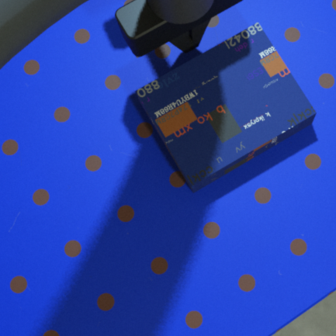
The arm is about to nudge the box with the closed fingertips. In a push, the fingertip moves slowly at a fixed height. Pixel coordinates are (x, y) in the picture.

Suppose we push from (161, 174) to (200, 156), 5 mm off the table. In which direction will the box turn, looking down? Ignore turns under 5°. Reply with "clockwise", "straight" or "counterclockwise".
counterclockwise
